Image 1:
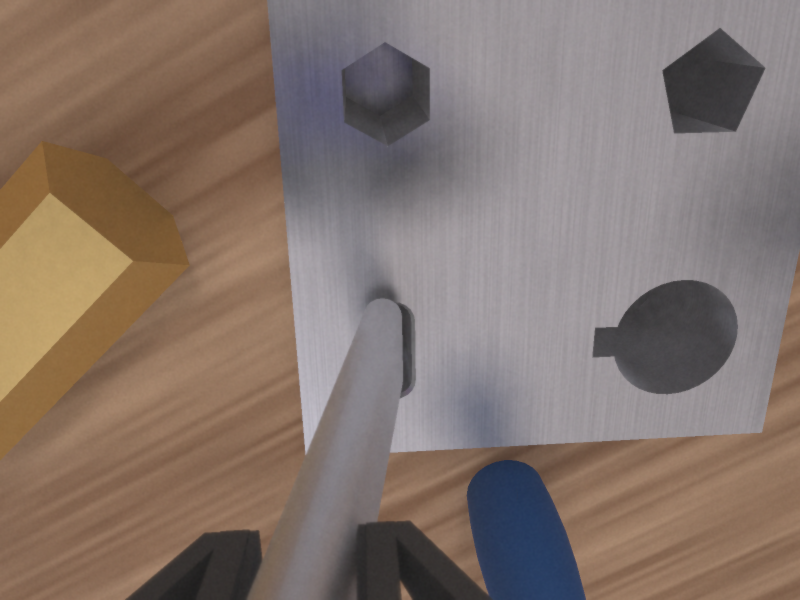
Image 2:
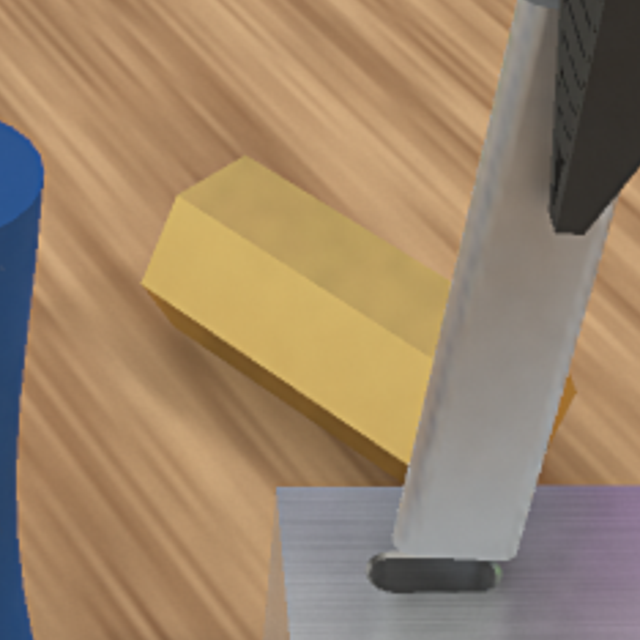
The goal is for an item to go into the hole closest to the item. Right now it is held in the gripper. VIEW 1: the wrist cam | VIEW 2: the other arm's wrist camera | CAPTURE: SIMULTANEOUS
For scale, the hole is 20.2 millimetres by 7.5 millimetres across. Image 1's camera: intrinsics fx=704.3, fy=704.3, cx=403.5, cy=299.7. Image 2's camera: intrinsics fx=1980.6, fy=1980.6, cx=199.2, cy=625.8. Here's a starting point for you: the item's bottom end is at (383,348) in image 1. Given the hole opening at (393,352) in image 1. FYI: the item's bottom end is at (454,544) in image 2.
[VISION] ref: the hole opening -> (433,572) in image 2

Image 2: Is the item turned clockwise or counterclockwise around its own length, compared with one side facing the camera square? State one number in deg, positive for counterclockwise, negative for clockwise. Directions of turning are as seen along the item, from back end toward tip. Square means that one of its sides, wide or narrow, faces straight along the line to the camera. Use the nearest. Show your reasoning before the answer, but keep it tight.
Across its tip, its midline runs from (393,540) to (515,548)
Square to the camera, that would run from (393,528) to (516,559)
So it's rolled about 17° counterclockwise
Final answer: +17
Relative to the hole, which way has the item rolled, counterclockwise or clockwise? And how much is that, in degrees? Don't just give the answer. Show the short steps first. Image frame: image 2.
Across its tip, its midline runs from (393,540) to (515,548)
Matched to the hole, that would run from (393,540) to (515,548)
So it's rolled about 0°
Final answer: 0°
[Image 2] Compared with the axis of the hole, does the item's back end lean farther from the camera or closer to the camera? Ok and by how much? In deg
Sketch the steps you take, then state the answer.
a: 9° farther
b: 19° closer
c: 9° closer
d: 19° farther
If it were straight, the item would be seen about 44° from end-on
It's seen about 53° from end-on
Its back end leans 53 - 44 = 9° farther from the camera, so its tip points closer to the camera
Final answer: a
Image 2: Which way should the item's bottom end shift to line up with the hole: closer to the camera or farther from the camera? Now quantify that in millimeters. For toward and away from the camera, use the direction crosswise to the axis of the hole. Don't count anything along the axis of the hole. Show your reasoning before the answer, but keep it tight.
Image 2: tip at (454,544), hole at (433,572)
Image 1: tip at (383,348), hole at (393,352)
Let g be the gap along the axis, d the offset away from image 2's camera, and s the offset to the right in image 2
s ≈ 2.5 mm
In image 2 it looks 4.9 mm out along the axis: 0.68 g + 0.73 d = 4.9
In image 1 it looks -1.7 mm across the axis (right is positive): -0.95 d + 0.33 s = -1.7
Solving: g = 4.4 mm, d = 2.7 mm
Final answer: 2.7 mm closer
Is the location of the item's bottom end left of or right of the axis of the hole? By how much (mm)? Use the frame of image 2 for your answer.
2.5 mm right
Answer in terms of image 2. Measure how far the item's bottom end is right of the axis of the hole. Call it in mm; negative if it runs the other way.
+2.5
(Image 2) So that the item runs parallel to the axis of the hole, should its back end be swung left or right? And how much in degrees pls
3° left
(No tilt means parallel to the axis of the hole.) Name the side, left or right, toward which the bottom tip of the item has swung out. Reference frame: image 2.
left
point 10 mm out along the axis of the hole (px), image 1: (396,376)
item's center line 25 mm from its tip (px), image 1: (367,405)
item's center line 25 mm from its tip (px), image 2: (488,413)
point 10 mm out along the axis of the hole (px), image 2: (441,528)
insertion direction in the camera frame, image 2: [-0.03, 0.65, 0.76]
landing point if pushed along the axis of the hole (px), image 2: (451,562)
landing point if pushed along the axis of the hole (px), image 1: (382,338)
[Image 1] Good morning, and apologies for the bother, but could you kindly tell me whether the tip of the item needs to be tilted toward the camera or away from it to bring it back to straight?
Toward
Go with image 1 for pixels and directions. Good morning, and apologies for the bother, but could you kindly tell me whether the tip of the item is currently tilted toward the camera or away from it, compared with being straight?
Away
